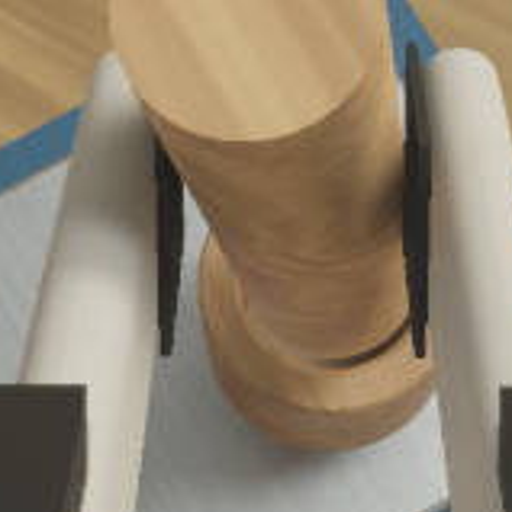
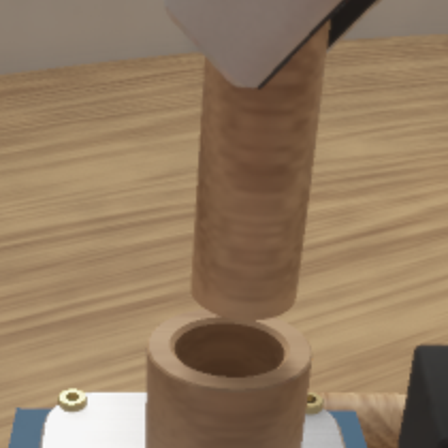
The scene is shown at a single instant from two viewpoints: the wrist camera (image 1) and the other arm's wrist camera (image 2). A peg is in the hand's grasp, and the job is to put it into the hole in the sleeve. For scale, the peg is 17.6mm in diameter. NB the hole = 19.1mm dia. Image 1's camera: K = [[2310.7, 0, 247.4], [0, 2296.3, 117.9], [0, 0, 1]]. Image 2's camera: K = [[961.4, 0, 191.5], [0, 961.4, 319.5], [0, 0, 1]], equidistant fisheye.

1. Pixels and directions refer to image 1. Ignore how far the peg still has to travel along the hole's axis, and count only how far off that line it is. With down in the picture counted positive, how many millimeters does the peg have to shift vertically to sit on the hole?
-1.9 mm
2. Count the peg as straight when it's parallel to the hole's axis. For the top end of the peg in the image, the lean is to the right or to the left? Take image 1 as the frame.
left
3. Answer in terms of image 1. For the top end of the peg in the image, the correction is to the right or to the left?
right
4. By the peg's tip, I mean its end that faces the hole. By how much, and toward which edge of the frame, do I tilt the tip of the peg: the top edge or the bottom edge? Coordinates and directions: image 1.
3° toward the bottom edge
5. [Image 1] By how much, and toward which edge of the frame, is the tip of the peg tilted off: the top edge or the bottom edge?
3° toward the top edge
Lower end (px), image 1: (332, 272)
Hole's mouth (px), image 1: (331, 280)
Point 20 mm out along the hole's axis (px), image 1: (334, 231)
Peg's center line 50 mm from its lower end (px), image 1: (295, 158)
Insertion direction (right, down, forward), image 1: [0.02, 0.31, 0.95]
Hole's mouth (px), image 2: (229, 345)
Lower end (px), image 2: (243, 290)
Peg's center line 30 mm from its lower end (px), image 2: (259, 122)
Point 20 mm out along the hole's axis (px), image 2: (236, 238)
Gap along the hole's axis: 11.0 mm
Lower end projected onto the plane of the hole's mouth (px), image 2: (239, 348)
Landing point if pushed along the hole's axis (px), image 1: (330, 297)
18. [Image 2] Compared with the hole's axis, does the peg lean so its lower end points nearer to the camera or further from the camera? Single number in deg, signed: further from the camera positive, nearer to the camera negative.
5
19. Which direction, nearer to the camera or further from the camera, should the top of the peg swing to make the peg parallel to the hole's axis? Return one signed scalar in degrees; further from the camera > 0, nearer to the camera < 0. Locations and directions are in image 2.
5
